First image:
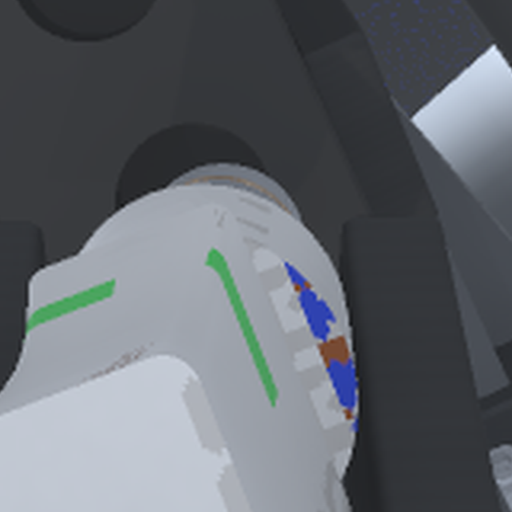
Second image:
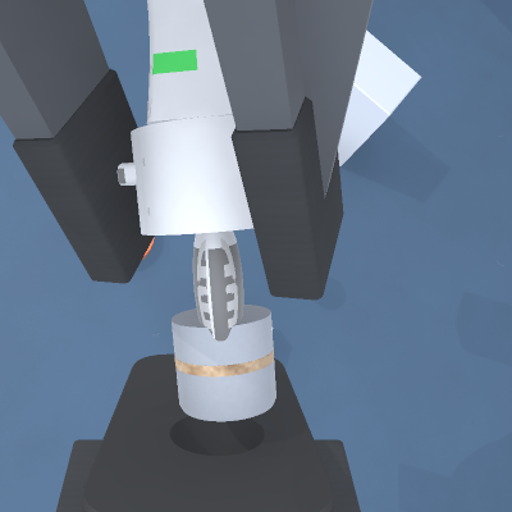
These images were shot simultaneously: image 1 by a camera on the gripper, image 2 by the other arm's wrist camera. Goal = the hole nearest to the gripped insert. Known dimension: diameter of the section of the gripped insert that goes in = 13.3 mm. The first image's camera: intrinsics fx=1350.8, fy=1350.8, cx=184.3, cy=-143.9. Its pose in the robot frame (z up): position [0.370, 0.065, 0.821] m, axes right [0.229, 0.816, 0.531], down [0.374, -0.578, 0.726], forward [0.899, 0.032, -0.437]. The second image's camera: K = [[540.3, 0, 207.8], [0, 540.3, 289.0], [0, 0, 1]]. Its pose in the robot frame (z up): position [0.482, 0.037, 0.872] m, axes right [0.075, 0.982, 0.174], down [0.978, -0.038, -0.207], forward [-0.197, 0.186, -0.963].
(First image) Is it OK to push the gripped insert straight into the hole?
Not yet. Tilt the gripped insert's tail end 4.9 degrees right, pivoting on its tip. Move the gripped insert 2.5 mm left and 2.1 mm up in the image. Then guide it straight in.
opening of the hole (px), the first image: (194, 202)
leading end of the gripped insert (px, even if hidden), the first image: (225, 243)
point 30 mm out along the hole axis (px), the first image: (196, 295)
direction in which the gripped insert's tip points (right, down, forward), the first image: [0.09, 0.05, 0.99]
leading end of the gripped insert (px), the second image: (228, 402)
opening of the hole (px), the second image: (217, 432)
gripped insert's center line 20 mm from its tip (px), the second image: (216, 257)
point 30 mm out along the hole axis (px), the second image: (217, 223)
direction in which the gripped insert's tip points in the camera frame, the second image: [0.08, 0.98, 0.17]
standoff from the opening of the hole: 5.9 mm
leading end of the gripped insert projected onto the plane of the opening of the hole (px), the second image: (227, 442)
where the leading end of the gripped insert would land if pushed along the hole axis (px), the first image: (223, 228)
